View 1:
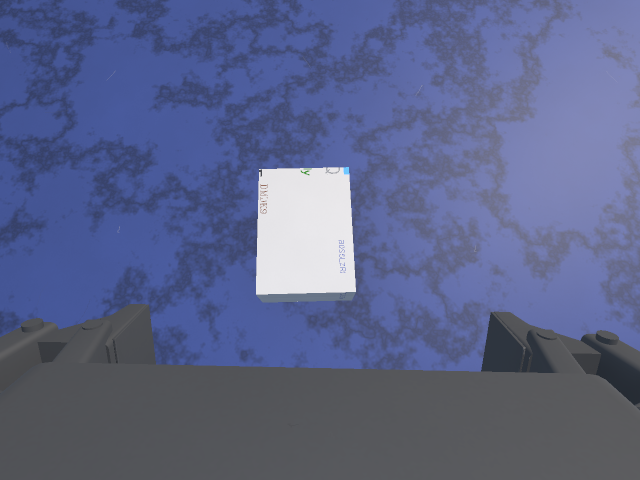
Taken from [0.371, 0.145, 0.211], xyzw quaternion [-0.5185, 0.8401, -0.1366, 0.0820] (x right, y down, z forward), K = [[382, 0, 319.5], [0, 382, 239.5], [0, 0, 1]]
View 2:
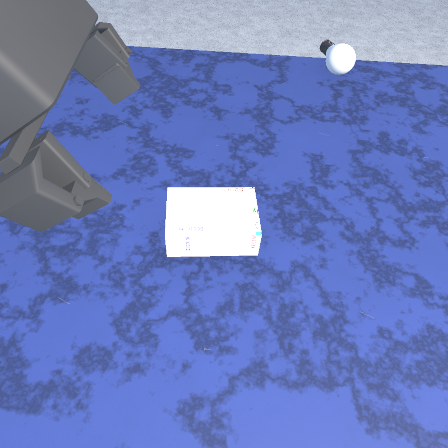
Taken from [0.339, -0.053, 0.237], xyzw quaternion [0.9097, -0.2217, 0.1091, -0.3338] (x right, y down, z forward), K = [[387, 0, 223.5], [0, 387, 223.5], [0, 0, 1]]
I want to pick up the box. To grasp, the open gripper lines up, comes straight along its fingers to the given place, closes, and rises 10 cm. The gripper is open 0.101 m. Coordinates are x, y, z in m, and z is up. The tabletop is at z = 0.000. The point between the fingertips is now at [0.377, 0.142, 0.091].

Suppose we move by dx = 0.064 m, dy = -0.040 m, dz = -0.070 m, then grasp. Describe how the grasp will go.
It's held firmly, and lifts cleanly.

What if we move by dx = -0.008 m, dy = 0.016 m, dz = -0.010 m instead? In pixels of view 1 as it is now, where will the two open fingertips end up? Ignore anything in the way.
[125, 388] and [445, 395]

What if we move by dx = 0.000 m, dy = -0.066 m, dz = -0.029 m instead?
[340, 266] and [593, 272]

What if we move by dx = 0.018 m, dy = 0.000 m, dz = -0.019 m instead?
[158, 296] and [435, 302]

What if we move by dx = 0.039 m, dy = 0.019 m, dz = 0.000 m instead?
[58, 254] and [368, 261]
